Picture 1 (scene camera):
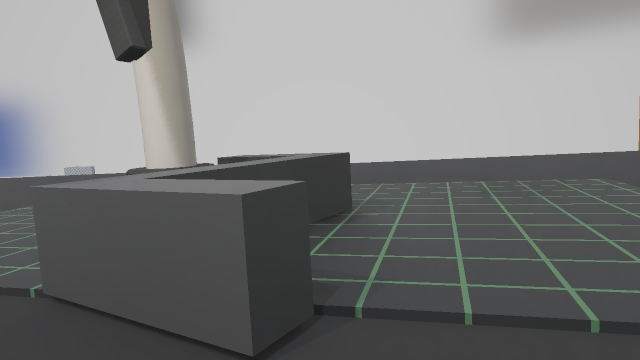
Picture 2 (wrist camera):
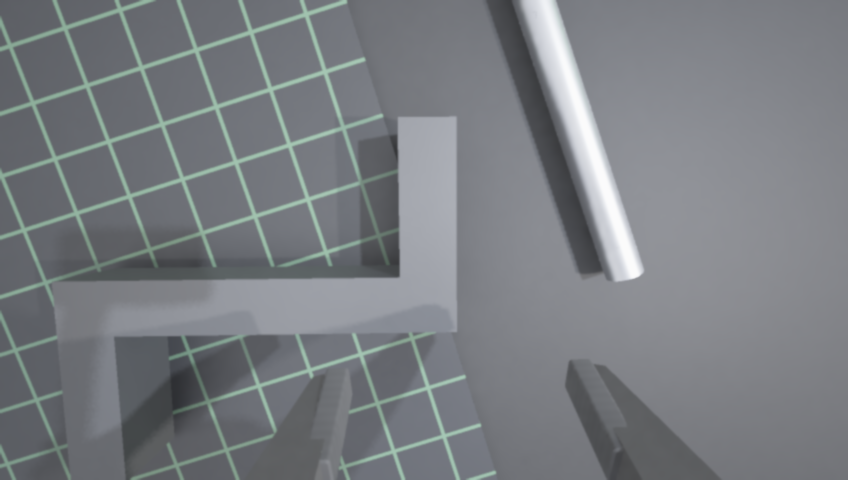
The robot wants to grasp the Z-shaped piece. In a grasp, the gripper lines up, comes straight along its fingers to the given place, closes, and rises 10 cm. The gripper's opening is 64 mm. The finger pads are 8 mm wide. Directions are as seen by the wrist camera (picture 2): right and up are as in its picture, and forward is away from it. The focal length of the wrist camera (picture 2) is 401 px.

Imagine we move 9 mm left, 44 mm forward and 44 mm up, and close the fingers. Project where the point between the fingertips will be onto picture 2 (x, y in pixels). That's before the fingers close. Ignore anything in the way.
[427, 232]

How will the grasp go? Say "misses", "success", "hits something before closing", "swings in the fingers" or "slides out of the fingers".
success
